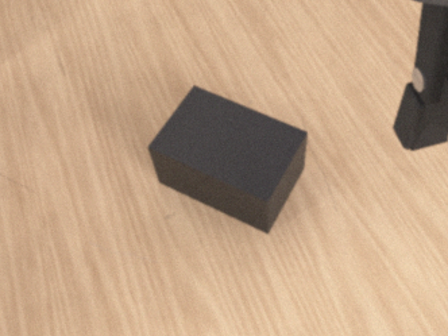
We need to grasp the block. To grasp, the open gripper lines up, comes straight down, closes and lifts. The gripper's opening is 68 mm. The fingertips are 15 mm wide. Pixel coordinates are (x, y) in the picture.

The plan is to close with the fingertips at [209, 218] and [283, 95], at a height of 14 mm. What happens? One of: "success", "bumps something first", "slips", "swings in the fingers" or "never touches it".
success
